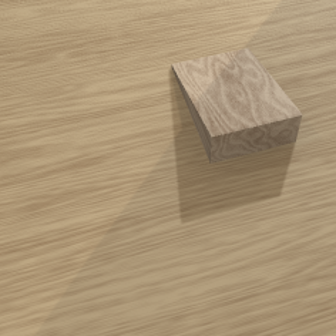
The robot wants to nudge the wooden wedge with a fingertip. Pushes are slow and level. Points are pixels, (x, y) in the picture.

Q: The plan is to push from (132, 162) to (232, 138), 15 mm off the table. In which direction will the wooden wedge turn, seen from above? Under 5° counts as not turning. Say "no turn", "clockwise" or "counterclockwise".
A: counterclockwise
